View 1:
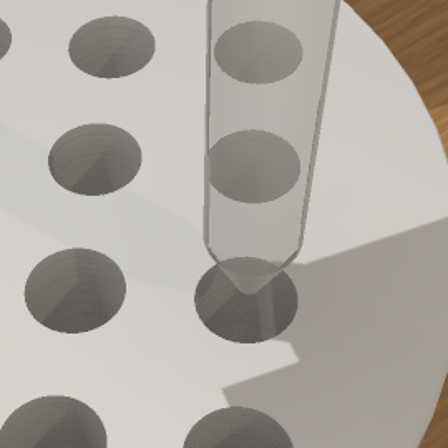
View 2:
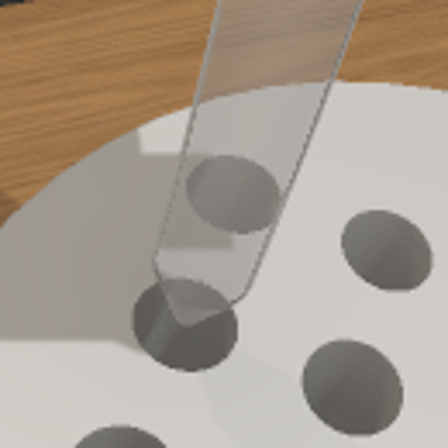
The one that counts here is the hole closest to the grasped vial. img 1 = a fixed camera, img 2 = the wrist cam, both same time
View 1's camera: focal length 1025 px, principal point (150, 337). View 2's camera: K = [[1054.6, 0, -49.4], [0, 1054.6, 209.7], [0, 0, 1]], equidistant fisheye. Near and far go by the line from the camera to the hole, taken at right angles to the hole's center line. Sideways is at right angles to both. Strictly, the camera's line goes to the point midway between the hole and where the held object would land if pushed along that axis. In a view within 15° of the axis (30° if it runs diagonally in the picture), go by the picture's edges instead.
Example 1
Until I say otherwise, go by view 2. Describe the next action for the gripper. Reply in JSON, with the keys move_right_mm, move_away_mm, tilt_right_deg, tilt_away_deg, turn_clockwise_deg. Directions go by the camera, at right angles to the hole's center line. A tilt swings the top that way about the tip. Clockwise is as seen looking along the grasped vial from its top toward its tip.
{"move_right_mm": 0.3, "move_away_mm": 0.7, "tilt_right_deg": 0, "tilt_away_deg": 0, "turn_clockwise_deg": 0}
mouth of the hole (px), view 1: (246, 299)
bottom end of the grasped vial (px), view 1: (248, 284)
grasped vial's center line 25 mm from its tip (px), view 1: (255, 203)
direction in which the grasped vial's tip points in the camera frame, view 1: [0.03, 0.51, 0.86]
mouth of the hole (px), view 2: (185, 323)
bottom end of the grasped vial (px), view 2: (186, 315)
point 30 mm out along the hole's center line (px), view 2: (219, 227)
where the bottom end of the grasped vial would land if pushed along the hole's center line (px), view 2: (182, 326)
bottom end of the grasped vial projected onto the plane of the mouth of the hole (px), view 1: (247, 295)
